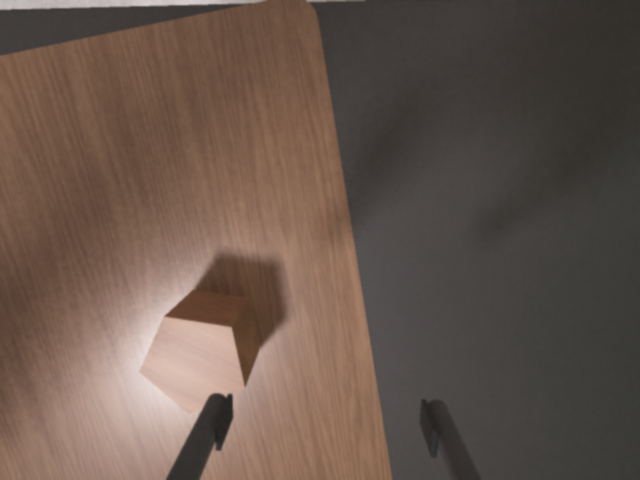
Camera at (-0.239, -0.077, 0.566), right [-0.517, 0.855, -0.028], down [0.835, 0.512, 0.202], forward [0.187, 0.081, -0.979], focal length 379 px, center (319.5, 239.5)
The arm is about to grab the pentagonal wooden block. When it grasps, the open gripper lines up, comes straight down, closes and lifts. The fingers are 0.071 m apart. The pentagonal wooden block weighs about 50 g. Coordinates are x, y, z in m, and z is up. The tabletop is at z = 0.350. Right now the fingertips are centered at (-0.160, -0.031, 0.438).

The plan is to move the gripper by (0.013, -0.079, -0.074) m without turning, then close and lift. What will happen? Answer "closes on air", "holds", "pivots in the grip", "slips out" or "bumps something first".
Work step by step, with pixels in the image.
Open fingertips: (131, 273) and (257, 276)
Their height above the table: 0.014 m
Way in: clear.
Between the pads: nothing. They close 0.008 m to the side of it.
Answer: closes on air

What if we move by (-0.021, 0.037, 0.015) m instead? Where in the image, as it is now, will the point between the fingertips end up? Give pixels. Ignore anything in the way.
(451, 440)

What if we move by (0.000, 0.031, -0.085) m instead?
(371, 343)
